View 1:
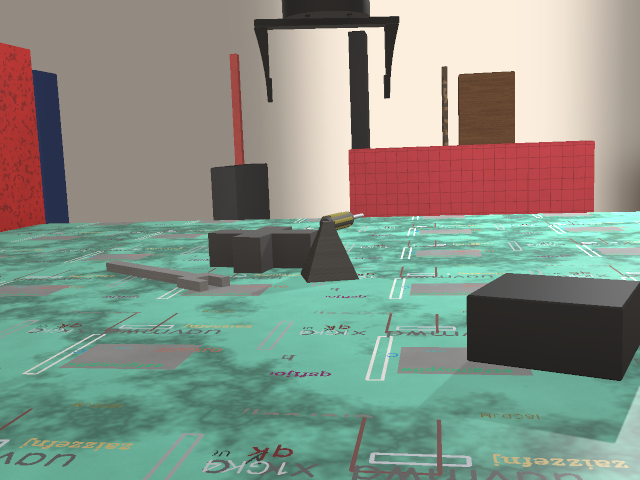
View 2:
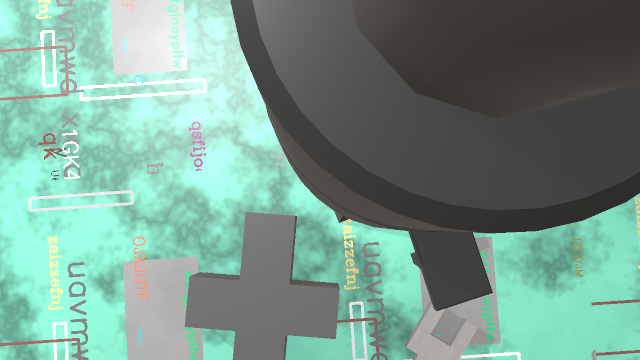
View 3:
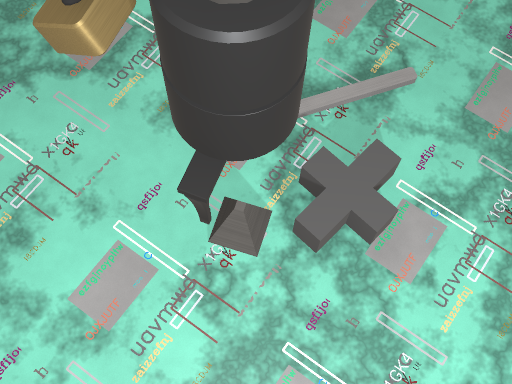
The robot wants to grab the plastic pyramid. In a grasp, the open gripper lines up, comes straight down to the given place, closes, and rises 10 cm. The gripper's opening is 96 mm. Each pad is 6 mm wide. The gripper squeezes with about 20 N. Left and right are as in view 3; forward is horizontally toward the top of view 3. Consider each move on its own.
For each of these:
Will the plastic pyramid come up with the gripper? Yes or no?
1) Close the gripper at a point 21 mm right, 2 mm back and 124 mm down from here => No
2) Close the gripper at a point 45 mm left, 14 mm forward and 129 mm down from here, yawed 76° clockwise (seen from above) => No
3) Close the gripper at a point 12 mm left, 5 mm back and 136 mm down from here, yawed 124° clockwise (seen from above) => No
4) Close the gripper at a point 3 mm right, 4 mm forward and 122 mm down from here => Yes
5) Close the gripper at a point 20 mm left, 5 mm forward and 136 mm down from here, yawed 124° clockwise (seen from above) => No
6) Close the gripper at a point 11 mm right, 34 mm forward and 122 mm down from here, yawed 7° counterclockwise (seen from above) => Yes
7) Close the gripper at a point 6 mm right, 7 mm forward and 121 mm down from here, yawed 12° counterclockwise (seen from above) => Yes
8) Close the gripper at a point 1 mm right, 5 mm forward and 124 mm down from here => Yes
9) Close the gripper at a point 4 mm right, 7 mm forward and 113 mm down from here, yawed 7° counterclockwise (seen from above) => Yes
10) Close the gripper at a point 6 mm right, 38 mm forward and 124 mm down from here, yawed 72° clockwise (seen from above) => No
